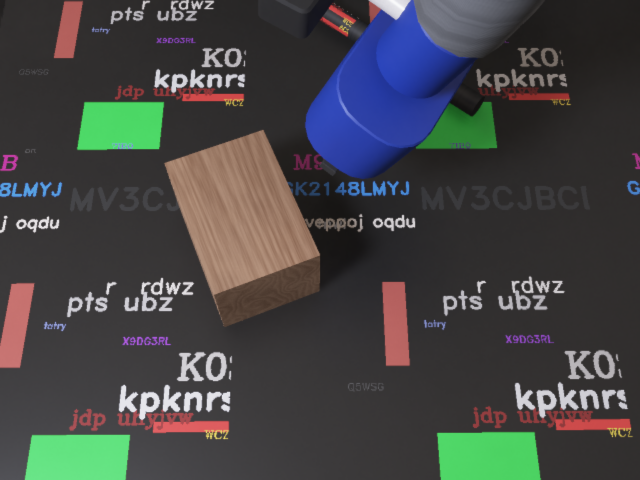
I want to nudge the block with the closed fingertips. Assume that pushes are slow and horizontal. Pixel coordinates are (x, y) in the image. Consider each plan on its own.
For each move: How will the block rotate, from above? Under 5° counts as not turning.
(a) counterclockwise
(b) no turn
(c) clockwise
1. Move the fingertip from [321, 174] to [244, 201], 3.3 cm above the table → a
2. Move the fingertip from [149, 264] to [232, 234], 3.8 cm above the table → a
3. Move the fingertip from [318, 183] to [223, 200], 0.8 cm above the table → a
